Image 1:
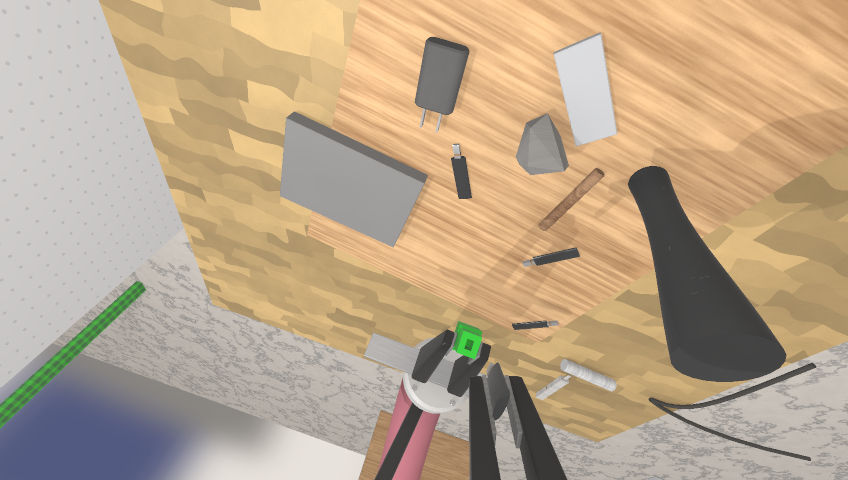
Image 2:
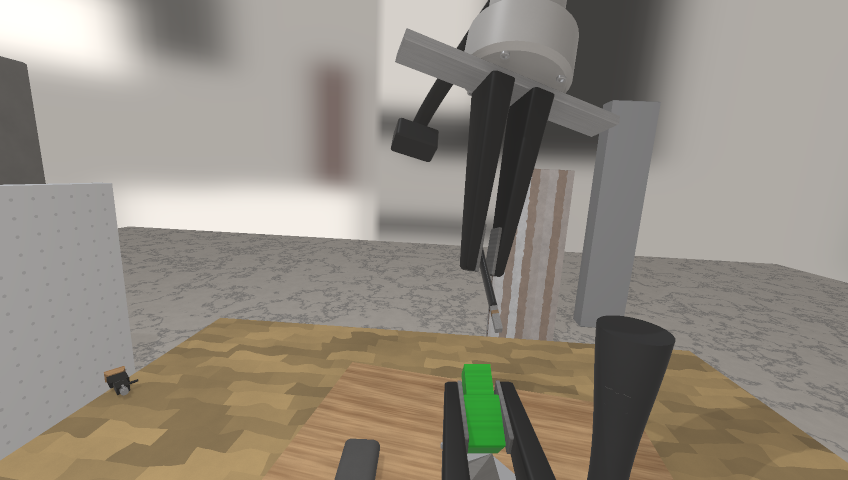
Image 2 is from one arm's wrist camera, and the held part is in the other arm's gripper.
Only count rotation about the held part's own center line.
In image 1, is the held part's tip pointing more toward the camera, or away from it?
Away

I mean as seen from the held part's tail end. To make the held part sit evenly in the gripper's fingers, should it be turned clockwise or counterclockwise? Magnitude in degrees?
28 degrees counterclockwise

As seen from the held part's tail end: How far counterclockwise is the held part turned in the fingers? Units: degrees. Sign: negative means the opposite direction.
-28
